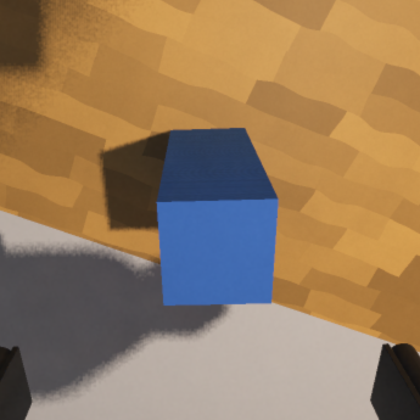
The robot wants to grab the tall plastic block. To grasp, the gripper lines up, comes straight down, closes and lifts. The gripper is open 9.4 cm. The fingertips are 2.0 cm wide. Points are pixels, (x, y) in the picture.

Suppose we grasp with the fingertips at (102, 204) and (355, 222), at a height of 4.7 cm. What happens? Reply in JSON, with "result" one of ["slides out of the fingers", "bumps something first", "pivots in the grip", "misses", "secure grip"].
{"result": "secure grip"}
